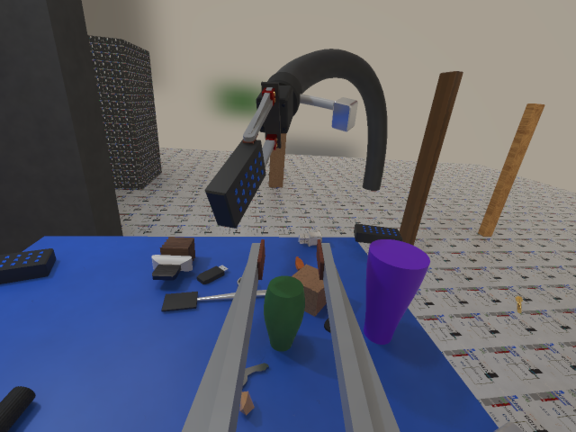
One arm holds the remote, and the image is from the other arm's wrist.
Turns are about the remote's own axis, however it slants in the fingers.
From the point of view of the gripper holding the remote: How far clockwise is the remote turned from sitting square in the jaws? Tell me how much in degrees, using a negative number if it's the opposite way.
1
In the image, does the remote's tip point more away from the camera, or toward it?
toward
